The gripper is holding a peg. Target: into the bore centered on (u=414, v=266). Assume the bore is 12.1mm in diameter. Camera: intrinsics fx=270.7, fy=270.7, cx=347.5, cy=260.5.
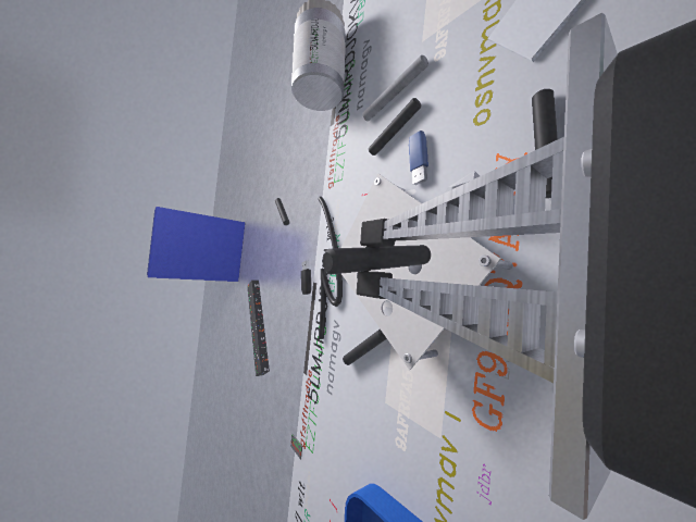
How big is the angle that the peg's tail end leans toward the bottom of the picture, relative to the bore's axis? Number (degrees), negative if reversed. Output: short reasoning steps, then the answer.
Leading end at (424, 254)
50 mm back along its center line: (352, 260)
If it were straight, that would be at (353, 241)
The difference has a component of 18.1 px toward the bottom of the picture
At about 2.33 px/mm, that's 18.1 / 2.33 = 7.8 mm
Its tail end leans asin(7.8 / 50) = 9° that way, so its leading end points toward the top of the picture
So: 9
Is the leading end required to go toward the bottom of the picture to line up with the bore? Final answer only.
yes
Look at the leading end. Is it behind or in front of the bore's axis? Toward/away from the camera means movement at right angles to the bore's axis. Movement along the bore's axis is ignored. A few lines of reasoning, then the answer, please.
Leading end at (424, 254), bore at (414, 266)
Gap along the axis ≈ 30.4 mm
Pushed straight in, it lands at (454, 260)
Its miss has a component of 38.3 px toward the viewer
Scale that way ≈ 1.32 px/mm
Offset = 38.3 / 1.32 = 29.0 mm
So: in front
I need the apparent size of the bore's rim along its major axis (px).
17
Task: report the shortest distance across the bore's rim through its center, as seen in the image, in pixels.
14
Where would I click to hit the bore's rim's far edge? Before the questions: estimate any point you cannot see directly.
(408, 264)
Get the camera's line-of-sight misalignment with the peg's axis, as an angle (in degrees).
37
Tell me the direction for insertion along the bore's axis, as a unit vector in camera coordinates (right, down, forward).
[0.79, 0.09, 0.61]
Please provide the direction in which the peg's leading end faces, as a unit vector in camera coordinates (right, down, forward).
[0.79, -0.06, 0.61]
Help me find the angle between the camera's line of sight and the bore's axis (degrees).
38
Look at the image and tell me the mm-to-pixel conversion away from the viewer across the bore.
1.2
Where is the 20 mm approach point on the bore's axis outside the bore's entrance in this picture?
(395, 263)
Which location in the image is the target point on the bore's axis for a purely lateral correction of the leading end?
(384, 261)
